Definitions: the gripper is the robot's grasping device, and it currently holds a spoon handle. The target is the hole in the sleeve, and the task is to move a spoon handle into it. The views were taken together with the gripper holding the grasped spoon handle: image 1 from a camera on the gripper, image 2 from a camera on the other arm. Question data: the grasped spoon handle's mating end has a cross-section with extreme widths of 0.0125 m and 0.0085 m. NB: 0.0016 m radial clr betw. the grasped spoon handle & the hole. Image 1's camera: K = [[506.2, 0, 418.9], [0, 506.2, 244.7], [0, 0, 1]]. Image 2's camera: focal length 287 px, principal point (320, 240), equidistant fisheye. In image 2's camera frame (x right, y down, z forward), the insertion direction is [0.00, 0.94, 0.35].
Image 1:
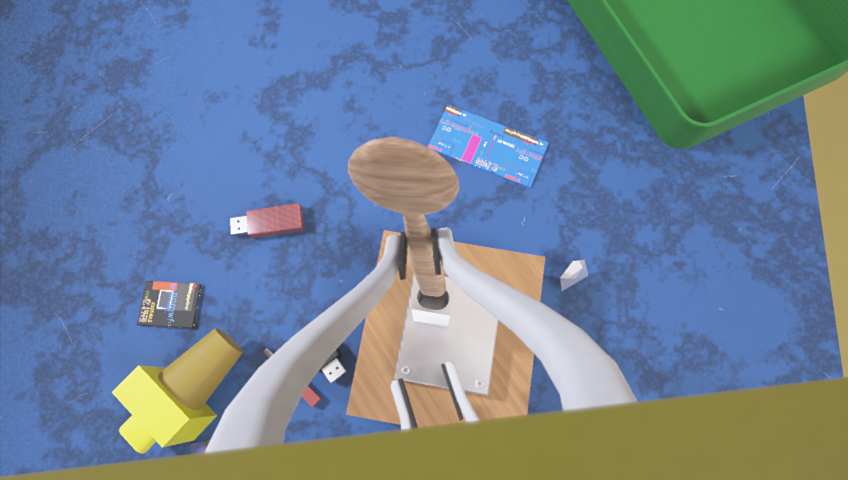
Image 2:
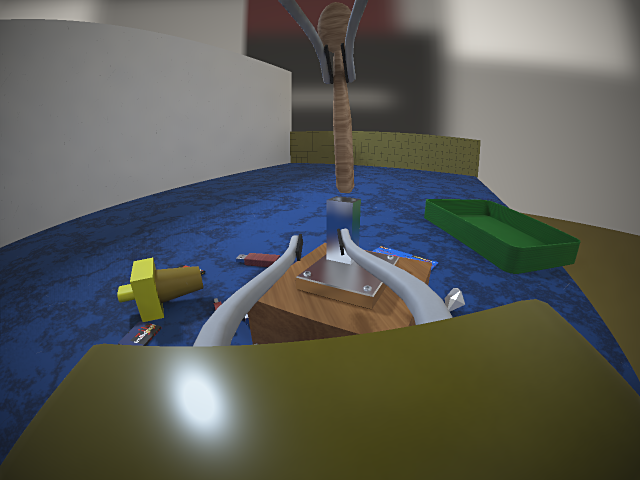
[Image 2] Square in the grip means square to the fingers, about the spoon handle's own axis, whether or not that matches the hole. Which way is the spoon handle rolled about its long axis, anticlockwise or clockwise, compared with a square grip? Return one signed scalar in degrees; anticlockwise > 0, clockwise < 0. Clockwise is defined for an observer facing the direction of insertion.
-13
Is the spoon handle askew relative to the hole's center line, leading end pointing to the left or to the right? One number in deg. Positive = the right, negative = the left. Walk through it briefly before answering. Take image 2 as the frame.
Leading end at (345, 192)
50 mm back along its center line: (342, 119)
If it were straight, that would be at (346, 118)
The difference has a component of 4.3 px to the left
At about 1.51 px/mm, that's 4.3 / 1.51 = 2.8 mm
Its top leans asin(2.8 / 50) = 3° that way, so its leading end points to the right
Answer: 3
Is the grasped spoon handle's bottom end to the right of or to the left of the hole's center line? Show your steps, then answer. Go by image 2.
Leading end at (345, 192), hole at (344, 199)
Gap along the axis ≈ 4.2 mm
Pushed straight in, it lands at (345, 198)
Its miss has a component of 1.3 px to the right
Scale that way ≈ 1.47 px/mm
Offset = 1.3 / 1.47 = 0.9 mm
Answer: right
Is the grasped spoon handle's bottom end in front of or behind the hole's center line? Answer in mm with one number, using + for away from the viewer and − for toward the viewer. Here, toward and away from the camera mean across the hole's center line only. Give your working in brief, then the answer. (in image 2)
Leading end at (345, 192), hole at (344, 199)
Gap along the axis ≈ 4.2 mm
Pushed straight in, it lands at (345, 198)
Its miss has a component of 1.0 px away from the viewer
Scale that way ≈ 0.3 px/mm
Offset = 1.0 / 0.3 = 3.3 mm
Answer: 3.3
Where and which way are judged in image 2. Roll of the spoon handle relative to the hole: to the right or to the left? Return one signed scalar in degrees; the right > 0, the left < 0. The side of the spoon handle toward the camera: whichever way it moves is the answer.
4
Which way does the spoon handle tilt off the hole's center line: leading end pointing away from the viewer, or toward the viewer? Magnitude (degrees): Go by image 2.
toward, 3°
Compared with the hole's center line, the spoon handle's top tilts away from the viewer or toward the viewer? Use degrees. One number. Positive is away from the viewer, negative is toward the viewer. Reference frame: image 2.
3
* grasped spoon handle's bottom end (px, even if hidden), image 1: (433, 289)
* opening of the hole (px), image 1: (433, 297)
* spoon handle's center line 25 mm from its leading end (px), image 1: (429, 275)
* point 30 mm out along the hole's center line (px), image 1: (433, 285)
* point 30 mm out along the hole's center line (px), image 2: (344, 155)
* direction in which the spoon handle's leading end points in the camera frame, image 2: [0.05, 0.96, 0.29]
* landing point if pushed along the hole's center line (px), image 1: (433, 290)
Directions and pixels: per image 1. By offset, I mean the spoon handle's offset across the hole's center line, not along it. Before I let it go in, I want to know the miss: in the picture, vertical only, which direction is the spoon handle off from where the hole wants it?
Up
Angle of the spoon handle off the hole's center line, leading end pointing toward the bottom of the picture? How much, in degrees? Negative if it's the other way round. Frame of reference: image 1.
2
